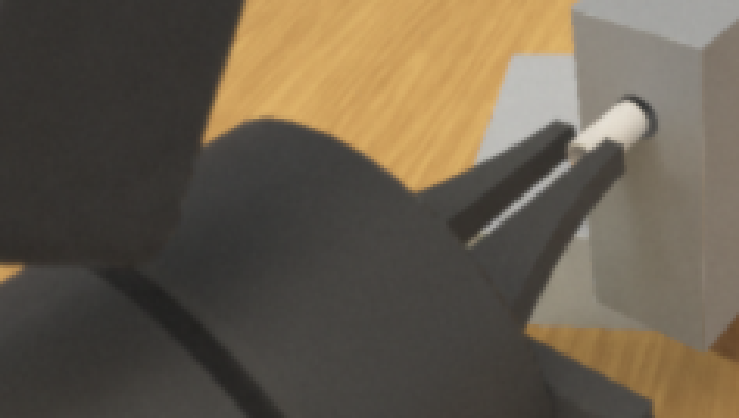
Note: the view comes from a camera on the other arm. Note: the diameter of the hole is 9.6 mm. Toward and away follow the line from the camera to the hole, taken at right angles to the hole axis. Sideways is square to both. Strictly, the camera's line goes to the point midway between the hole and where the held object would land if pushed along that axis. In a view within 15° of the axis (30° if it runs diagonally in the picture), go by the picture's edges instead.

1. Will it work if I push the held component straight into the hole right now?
Yes. It's lined up and straight, so push it straight in.
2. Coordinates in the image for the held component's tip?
(631, 118)
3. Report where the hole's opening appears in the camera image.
(637, 117)
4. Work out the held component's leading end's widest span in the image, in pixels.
39 px
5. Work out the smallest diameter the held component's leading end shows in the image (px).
26 px
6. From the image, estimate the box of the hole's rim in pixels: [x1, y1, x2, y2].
[616, 94, 658, 138]
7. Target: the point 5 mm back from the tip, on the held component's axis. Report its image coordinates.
(616, 131)
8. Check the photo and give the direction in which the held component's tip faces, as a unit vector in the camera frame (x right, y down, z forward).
[0.61, -0.49, 0.62]
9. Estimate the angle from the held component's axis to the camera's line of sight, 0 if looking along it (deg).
48.4°
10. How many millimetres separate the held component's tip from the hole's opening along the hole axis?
1.1 mm
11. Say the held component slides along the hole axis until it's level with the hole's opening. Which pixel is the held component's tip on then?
(634, 116)
